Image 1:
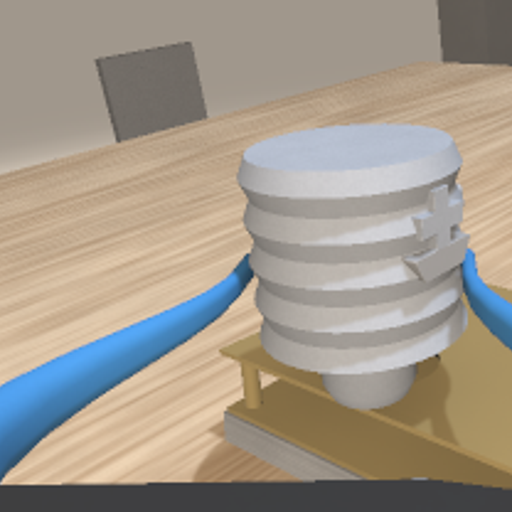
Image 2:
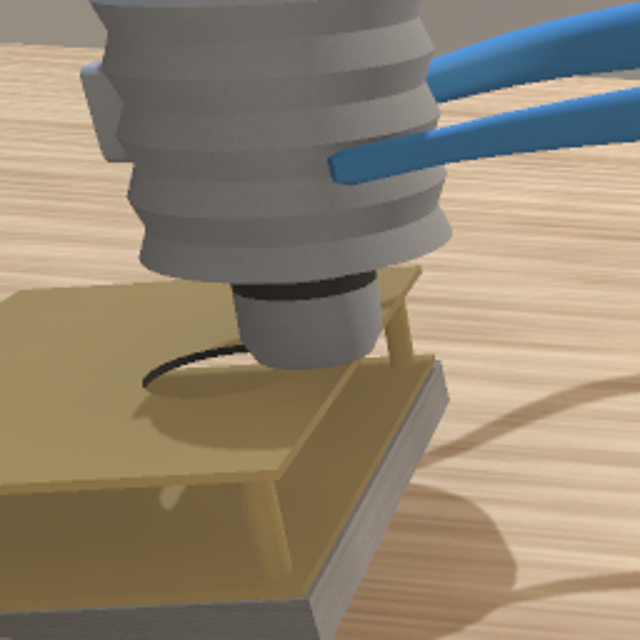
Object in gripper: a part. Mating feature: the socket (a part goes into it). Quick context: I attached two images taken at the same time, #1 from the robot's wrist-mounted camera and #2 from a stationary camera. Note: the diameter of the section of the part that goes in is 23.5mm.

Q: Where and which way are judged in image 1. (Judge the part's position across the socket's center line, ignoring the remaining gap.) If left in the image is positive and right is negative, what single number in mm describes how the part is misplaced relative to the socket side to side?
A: +5 mm
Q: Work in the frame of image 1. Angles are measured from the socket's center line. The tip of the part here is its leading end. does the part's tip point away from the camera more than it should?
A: yes
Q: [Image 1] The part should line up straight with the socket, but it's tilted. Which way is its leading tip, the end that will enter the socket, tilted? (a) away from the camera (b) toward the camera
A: a
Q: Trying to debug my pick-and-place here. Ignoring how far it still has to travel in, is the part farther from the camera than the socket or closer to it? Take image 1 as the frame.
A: Closer
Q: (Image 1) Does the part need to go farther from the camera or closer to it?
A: Farther from the camera, by 14 mm.
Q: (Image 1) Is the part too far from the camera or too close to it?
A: Too close to the camera, by 14 mm.
